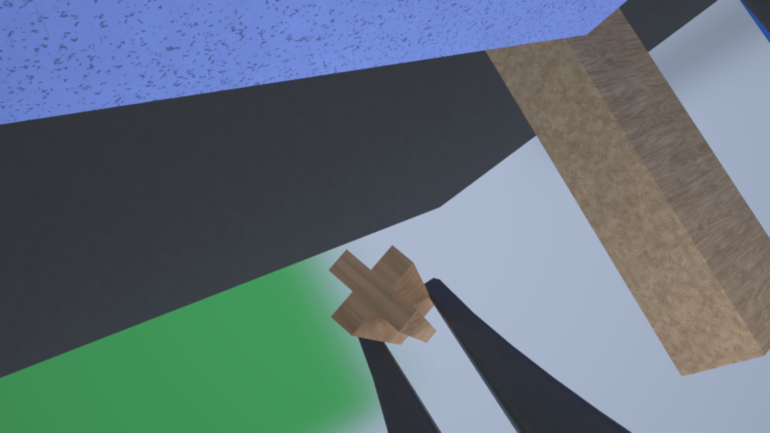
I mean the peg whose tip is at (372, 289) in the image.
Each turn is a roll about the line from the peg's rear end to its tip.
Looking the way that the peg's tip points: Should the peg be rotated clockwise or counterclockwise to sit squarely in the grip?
Counterclockwise
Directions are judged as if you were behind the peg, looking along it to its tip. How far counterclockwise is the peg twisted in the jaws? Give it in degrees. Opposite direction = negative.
-16
